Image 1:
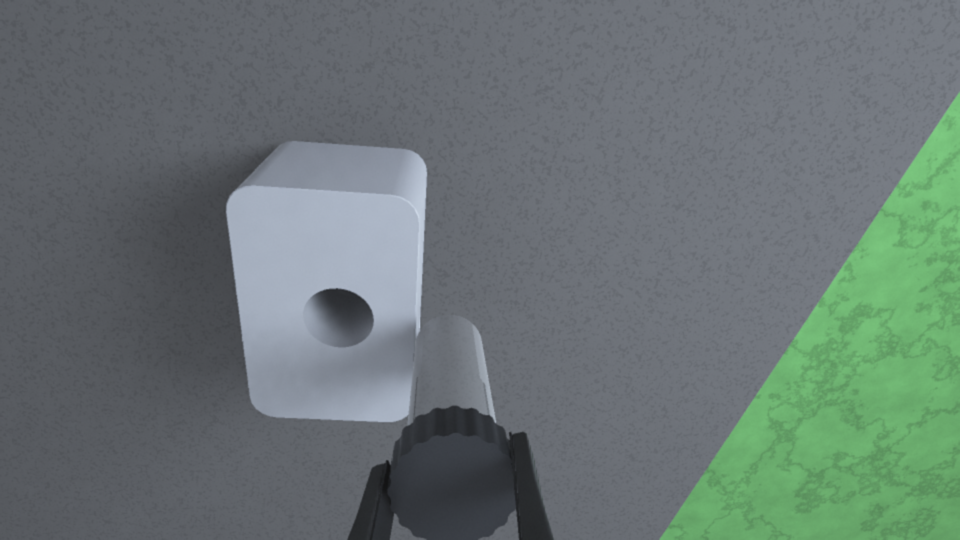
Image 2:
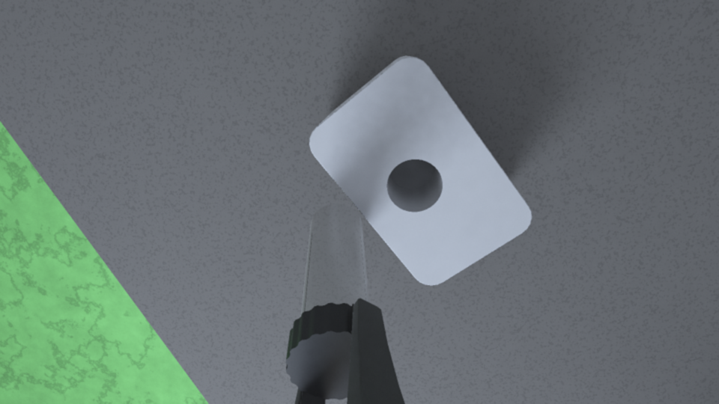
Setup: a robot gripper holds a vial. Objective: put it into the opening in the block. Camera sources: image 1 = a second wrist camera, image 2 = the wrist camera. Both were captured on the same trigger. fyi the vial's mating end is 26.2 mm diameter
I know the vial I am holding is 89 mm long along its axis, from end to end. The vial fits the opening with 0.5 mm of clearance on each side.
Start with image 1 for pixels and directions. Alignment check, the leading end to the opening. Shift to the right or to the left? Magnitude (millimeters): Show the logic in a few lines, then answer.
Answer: Leading end at (448, 344), opening at (338, 318)
Gap along the axis ≈ 2.5 mm
Pushed straight in, it lands at (448, 341)
Its miss has a component of 112.4 px to the right
Scale that way ≈ 2.55 px/mm
Offset = 112.4 / 2.55 = 44.1 mm
Answer: Left, 44.1 mm
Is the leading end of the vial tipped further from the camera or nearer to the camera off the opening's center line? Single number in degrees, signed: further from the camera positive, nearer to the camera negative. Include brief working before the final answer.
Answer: If it were straight, the vial would be seen about 35° from end-on
It's seen about 24° from end-on
Its back end leans 35 - 24 = 11° nearer to the camera, so its leading end points further from the camera
Answer: +11
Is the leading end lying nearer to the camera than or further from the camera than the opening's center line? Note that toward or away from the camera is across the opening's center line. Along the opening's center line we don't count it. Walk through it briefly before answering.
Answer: Image 1: leading end at (448, 344), opening at (338, 318)
Image 2: leading end at (336, 225), opening at (414, 186)
Let g be the gap along the axis, d the offset away from image 1's camera, and s the offset to the right in image 1
s ≈ 44.0 mm
In image 1 it looks -2.5 mm out along the axis: 0.56 g + 0.81 d - 0.14 s = -2.5
In image 2 it looks 13.2 mm out along the axis: 0.3 g - 0.89 d + 0.34 s = 13.2
Solving: g = 2.5 mm, d = 2.8 mm
Answer: Further
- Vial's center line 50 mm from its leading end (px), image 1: (451, 409)
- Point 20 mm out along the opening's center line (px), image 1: (328, 348)
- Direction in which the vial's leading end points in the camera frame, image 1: [-0.05, -0.28, 0.96]
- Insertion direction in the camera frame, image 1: [-0.02, -0.47, 0.88]
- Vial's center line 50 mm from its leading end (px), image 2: (336, 289)
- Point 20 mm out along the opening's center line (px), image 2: (416, 199)
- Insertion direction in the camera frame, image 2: [0.09, -0.33, 0.94]
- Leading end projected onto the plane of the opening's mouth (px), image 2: (337, 223)
